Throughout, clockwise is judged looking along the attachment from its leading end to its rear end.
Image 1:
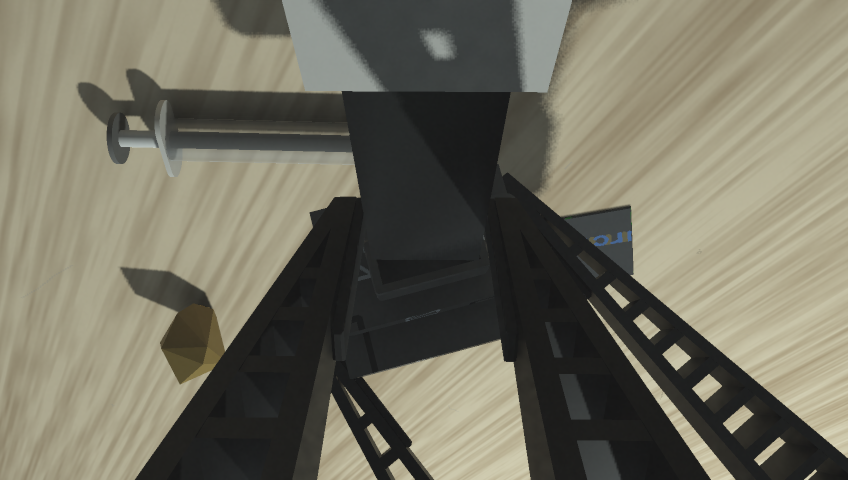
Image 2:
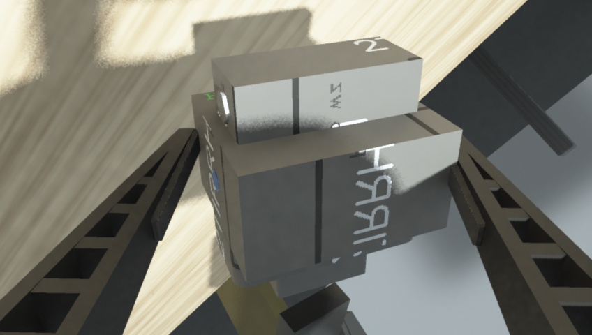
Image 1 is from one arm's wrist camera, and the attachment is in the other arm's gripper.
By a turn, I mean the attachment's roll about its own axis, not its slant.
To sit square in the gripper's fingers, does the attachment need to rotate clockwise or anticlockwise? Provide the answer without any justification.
anticlockwise
